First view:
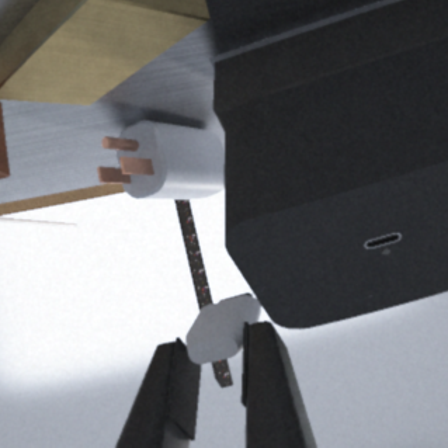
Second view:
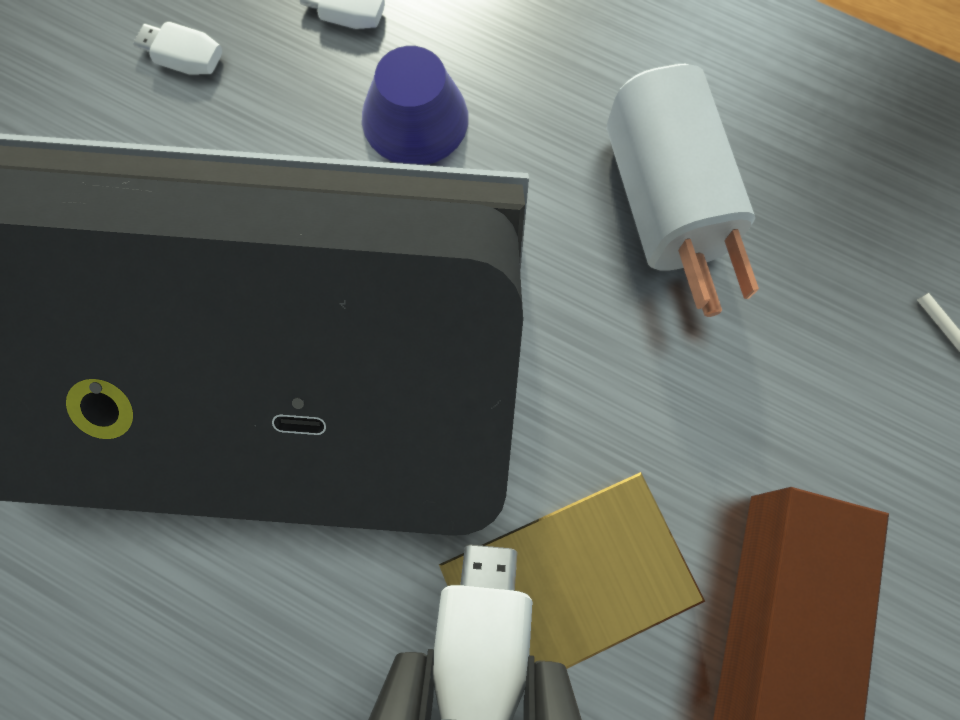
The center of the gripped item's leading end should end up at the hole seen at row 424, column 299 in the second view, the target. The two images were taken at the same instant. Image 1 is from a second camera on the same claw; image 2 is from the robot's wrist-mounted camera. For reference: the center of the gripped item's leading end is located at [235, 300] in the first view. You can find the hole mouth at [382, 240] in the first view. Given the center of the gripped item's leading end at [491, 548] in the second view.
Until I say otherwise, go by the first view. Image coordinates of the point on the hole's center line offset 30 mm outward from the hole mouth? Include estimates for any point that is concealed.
[407, 348]
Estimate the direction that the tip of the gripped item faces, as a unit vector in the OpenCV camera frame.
[0.19, -0.07, 0.98]
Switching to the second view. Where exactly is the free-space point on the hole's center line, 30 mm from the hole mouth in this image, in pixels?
[239, 530]
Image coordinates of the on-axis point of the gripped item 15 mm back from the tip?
[481, 648]
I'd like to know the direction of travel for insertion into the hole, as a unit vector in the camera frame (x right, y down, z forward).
[0.03, -0.38, 0.92]
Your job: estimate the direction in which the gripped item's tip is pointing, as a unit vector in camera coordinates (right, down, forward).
[0.10, -0.83, 0.55]
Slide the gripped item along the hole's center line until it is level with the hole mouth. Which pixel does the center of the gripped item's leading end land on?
[492, 496]
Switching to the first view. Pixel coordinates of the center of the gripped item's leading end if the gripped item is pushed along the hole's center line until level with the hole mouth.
[235, 249]
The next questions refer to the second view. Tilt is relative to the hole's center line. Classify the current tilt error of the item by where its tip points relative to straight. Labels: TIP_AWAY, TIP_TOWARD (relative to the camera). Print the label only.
TIP_TOWARD
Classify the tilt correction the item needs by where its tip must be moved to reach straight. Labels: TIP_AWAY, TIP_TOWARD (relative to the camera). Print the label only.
TIP_AWAY
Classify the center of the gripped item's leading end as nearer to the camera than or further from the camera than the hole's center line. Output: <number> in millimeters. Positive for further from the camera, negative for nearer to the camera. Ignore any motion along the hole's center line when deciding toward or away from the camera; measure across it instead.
4.4
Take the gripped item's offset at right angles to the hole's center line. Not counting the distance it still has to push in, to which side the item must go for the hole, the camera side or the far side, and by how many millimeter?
To the camera side, 4.4 mm.
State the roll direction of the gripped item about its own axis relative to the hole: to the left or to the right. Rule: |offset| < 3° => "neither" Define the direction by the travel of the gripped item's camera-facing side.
neither
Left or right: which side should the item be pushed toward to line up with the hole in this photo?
left
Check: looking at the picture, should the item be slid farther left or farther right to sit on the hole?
Farther left
